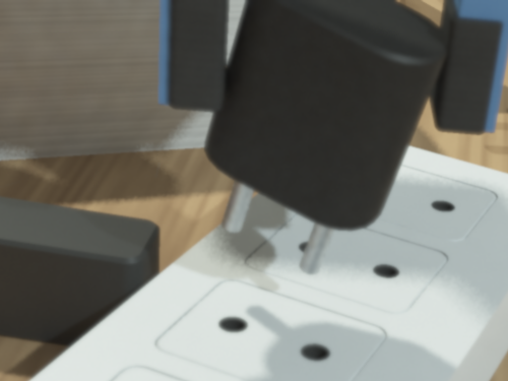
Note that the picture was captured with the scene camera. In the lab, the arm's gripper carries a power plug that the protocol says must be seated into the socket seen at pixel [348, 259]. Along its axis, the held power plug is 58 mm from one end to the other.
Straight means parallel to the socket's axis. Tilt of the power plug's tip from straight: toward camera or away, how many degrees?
Away, 6°

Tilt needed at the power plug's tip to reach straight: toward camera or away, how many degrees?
Toward, 6°

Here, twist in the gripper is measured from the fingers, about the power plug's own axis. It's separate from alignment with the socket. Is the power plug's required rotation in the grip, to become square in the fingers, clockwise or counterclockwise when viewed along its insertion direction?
Counterclockwise

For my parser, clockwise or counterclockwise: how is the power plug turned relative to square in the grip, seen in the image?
clockwise

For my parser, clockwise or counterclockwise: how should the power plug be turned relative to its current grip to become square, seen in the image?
counterclockwise

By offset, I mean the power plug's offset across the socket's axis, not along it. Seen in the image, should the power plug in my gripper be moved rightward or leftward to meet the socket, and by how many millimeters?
Rightward, 18 mm

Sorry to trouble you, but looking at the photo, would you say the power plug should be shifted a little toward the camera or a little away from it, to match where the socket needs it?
away

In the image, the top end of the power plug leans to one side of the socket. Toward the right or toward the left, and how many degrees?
Toward the right, 12°

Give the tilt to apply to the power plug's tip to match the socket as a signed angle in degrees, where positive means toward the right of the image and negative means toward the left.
+12°

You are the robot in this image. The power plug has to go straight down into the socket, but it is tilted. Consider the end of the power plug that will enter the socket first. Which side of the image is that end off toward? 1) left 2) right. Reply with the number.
1
